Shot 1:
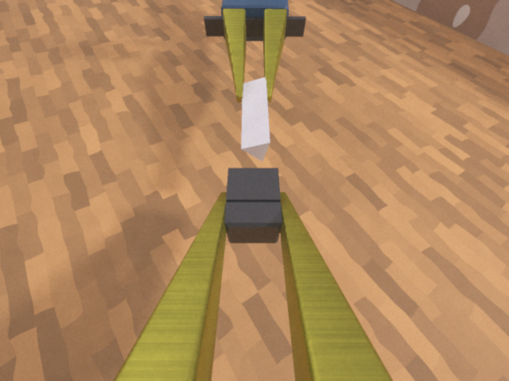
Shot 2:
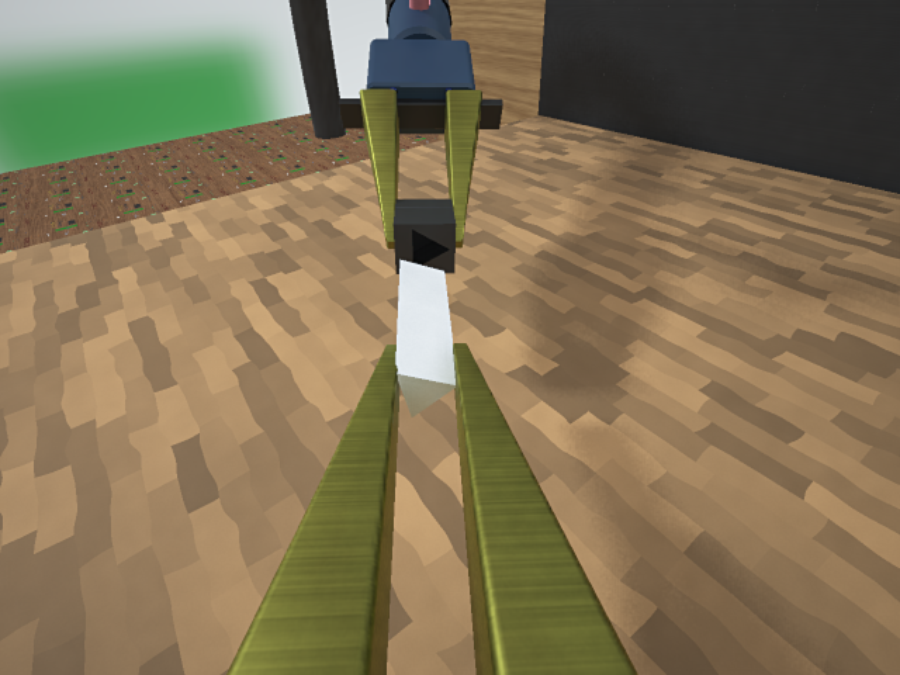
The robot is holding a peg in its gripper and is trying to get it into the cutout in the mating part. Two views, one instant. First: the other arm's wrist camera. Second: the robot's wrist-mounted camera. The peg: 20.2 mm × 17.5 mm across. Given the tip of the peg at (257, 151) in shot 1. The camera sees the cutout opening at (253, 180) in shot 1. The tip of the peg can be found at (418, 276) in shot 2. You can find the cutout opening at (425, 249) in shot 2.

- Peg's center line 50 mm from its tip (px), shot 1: (256, 104)
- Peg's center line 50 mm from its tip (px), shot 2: (420, 345)
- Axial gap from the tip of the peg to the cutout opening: 25.3 mm
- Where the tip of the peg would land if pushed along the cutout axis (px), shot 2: (418, 252)
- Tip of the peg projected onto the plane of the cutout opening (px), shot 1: (258, 181)

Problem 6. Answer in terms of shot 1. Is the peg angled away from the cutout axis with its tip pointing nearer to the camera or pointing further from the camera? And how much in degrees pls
Nearer, 1°

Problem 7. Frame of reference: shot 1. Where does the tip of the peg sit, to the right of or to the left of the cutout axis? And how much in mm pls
Right, 3.2 mm

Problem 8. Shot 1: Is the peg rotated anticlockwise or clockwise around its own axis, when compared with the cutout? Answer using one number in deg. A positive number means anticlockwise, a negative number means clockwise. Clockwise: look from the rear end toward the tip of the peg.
13

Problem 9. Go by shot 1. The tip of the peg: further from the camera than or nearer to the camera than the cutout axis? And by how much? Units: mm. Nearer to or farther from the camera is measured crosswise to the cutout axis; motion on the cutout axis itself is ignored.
Further, 1.4 mm

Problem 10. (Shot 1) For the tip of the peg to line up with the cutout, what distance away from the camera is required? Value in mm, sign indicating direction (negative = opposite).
-1.4

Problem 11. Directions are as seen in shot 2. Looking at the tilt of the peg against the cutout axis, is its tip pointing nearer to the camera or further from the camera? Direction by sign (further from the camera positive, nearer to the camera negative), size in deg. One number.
-1
